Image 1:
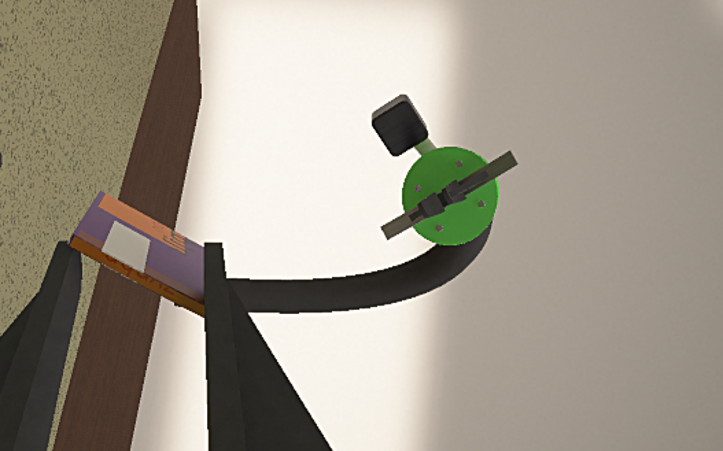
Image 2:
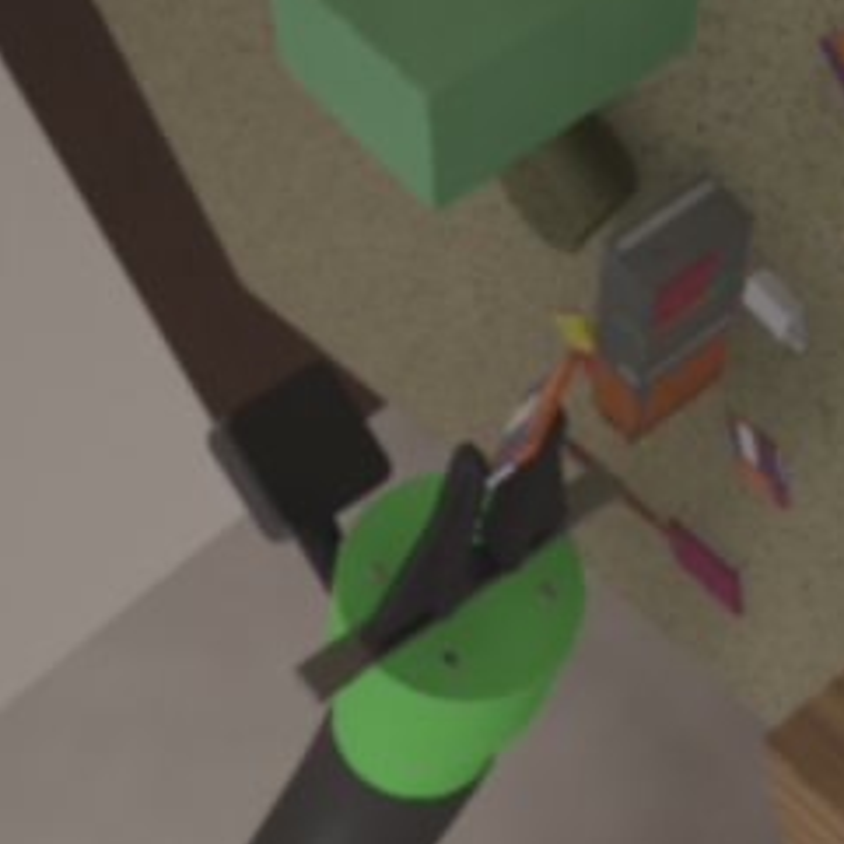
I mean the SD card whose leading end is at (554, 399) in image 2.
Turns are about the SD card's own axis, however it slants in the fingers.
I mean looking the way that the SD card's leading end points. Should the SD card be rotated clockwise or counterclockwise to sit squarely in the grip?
Counterclockwise
